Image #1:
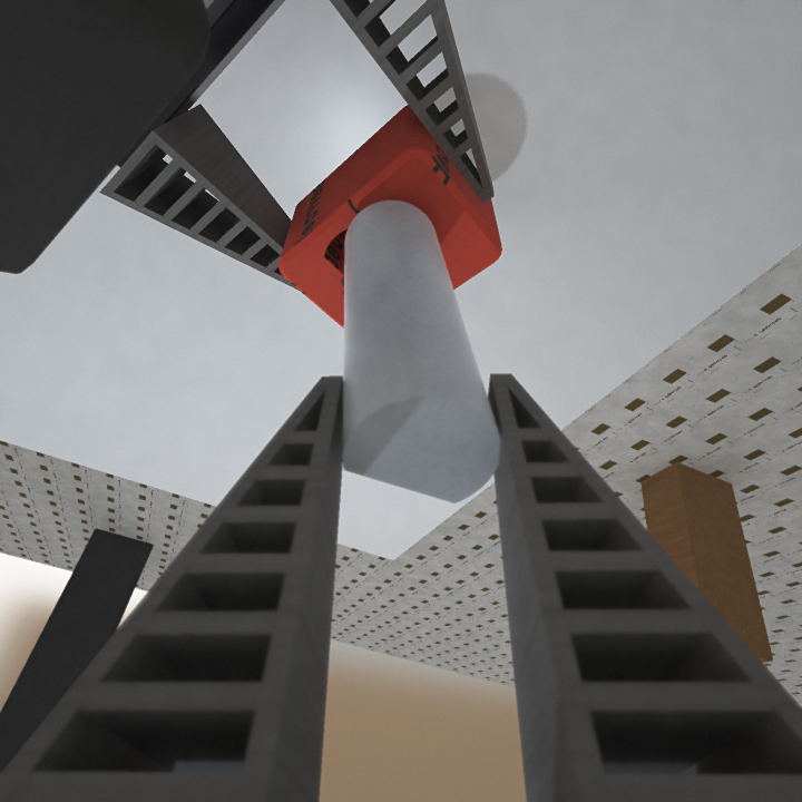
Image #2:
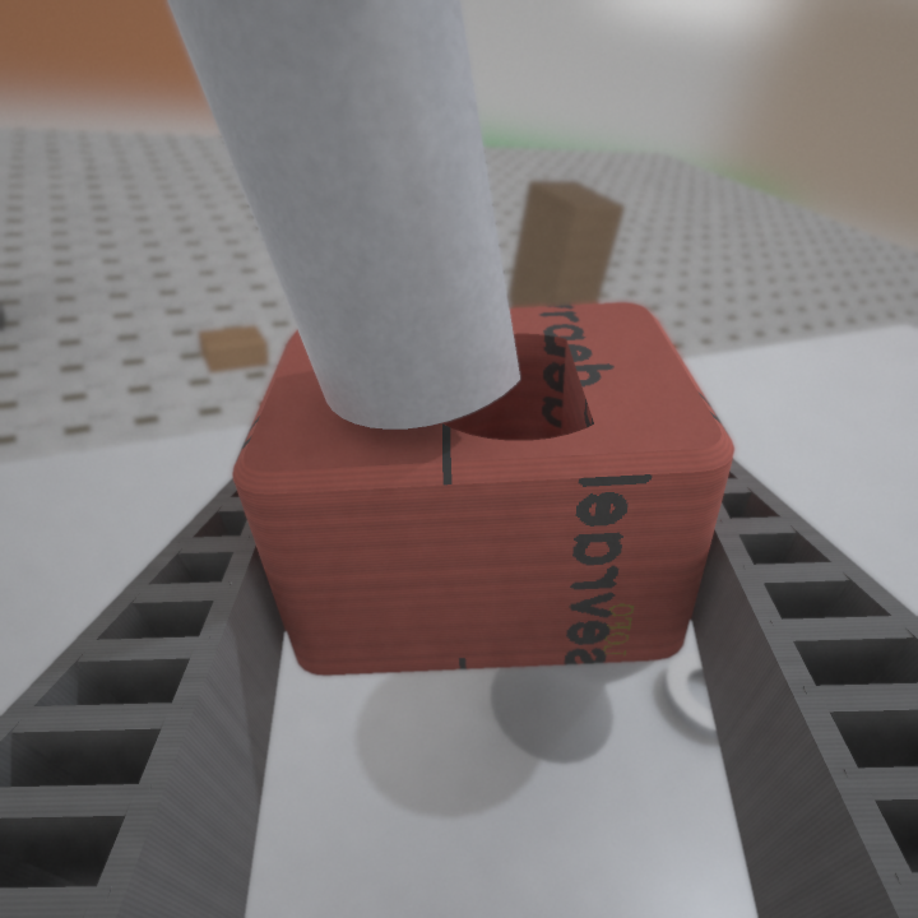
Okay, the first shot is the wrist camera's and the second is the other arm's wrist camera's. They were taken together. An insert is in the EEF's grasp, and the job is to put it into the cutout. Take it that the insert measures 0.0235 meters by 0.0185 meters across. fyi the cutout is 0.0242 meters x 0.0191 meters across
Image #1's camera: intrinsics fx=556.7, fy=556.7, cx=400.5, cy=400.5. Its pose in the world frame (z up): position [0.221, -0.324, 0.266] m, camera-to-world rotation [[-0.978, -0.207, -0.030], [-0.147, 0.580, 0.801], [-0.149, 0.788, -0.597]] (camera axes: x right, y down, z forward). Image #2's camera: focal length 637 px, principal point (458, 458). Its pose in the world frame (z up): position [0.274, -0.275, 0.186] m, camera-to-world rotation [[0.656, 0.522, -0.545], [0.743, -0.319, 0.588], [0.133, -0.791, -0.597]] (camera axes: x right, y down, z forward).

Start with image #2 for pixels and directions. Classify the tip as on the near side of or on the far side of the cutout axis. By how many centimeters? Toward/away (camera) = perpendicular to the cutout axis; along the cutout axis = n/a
near side, 0.25 cm

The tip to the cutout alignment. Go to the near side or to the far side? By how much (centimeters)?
far side, 0.25 cm

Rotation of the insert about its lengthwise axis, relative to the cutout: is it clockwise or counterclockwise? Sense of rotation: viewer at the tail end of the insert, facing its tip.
counterclockwise

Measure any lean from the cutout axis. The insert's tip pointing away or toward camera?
away
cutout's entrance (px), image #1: (368, 266)
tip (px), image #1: (391, 246)
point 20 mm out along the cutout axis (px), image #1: (364, 311)
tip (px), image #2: (427, 363)
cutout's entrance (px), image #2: (518, 380)
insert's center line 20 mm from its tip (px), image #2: (377, 175)
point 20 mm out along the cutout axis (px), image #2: (519, 203)
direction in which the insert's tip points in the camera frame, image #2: [0.19, 0.76, 0.63]
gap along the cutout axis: 0.42 cm
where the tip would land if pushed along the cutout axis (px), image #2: (430, 395)
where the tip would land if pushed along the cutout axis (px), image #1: (391, 238)

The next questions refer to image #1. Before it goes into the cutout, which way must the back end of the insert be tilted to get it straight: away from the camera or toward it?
The back end must be tilted 7° away from the camera.
